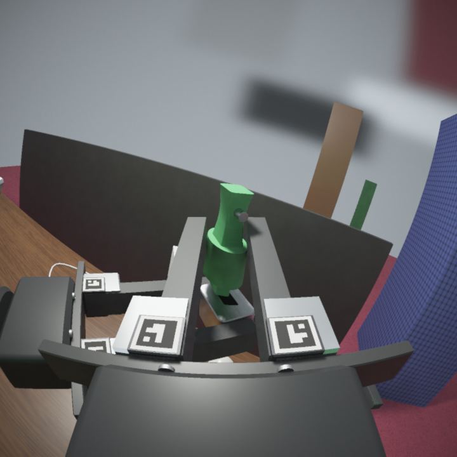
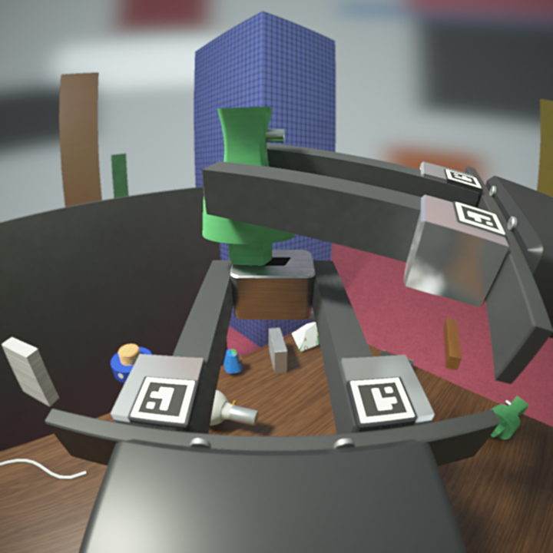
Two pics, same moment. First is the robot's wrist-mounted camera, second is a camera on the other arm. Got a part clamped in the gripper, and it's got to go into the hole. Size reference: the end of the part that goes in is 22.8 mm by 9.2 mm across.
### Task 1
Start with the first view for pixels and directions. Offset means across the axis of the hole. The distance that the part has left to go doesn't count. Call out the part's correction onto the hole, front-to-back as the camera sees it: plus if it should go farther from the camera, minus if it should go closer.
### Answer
-8.3 mm

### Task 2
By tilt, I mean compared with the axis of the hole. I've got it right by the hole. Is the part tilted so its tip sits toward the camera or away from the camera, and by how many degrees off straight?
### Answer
Tip toward the camera, 3°

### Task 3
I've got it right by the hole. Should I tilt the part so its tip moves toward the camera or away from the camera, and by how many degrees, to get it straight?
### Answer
Tip away from the camera, 3°

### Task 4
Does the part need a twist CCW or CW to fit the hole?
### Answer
It needs a 6° twist CCW.

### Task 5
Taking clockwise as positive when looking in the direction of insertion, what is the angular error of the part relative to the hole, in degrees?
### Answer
6°

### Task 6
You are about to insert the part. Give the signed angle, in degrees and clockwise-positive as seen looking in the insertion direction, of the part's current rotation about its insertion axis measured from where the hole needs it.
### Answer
+6°

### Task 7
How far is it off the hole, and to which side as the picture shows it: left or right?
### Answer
5.8 mm to the left

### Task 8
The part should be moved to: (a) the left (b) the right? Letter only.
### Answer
b

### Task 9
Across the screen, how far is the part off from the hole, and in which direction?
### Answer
5.8 mm to the left

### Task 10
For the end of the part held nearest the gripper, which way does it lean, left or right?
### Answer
right

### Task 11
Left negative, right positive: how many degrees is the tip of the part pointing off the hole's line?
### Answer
-5°
